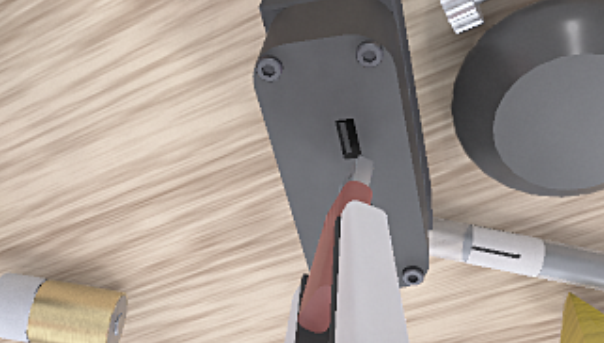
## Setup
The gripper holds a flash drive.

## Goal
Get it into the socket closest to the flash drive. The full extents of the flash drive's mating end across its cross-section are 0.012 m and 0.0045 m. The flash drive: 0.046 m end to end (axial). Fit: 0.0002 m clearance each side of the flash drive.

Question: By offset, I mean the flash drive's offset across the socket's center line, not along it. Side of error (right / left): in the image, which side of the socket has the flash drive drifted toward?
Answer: Right
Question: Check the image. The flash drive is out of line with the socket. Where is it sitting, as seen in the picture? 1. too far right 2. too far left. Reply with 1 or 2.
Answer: 1
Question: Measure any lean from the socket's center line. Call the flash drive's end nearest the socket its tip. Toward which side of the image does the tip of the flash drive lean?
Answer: Right
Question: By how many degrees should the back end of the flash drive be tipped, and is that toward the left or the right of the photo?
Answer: 5°, toward the right.
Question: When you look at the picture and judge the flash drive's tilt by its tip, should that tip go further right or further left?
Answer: The tip should go further left.
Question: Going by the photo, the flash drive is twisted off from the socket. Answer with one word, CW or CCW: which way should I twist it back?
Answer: CCW
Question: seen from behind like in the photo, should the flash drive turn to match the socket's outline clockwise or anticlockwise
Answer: anticlockwise
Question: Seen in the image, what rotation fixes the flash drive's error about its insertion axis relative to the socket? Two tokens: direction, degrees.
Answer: anticlockwise 36
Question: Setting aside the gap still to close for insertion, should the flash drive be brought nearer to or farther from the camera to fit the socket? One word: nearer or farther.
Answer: nearer
